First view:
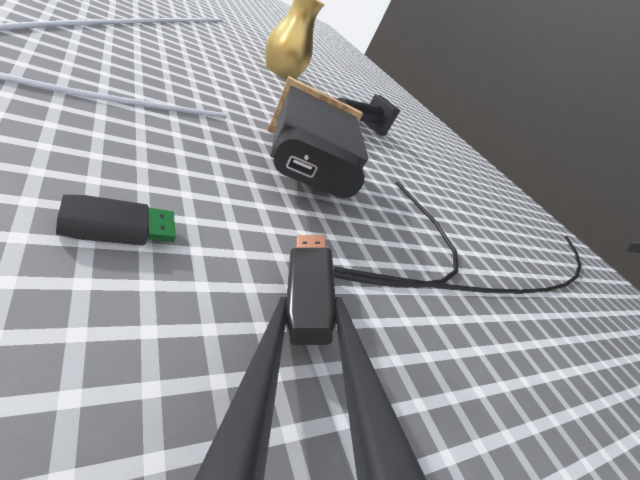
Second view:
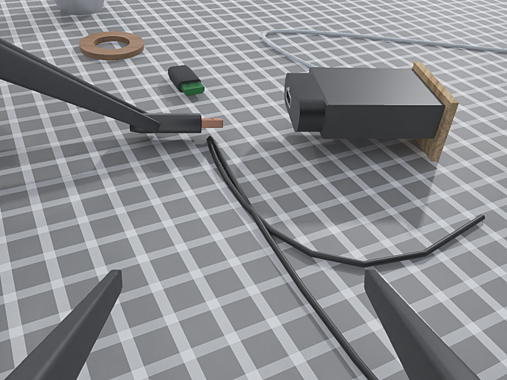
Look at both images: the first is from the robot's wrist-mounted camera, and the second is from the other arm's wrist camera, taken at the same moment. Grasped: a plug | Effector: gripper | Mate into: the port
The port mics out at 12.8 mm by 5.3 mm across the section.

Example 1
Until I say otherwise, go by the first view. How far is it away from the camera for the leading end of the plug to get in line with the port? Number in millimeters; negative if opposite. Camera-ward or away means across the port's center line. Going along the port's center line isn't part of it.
-14
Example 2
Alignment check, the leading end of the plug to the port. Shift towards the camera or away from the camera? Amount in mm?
Towards, 14 mm
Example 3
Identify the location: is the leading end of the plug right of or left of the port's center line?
Right
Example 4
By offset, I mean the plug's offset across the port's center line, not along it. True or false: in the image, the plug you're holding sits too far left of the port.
False
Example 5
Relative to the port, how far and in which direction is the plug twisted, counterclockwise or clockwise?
It's twisted 24.5° counterclockwise.
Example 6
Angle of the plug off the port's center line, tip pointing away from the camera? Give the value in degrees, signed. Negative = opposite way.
0.0
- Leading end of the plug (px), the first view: [311, 238]
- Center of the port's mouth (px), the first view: [301, 166]
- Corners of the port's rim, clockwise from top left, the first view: [291, 157], [316, 167], [311, 176], [287, 166]
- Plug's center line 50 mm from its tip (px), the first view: [310, 334]
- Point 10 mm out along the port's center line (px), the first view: [301, 176]
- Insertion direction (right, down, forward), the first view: [-0.01, -0.61, 0.79]
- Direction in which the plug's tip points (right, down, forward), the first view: [-0.01, -0.61, 0.79]
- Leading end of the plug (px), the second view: [222, 123]
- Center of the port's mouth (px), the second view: [288, 97]
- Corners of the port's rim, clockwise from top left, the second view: [287, 88], [290, 98], [289, 106], [286, 96]
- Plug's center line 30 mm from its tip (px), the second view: [169, 123]
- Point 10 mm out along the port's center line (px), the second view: [271, 97]
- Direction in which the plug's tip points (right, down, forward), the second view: [0.99, -0.02, 0.12]
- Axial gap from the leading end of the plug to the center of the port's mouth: 39 mm
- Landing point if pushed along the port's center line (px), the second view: [289, 122]
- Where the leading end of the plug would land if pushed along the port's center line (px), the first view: [311, 192]
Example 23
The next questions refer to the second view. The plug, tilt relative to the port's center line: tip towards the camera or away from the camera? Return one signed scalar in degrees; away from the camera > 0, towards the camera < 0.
0.0
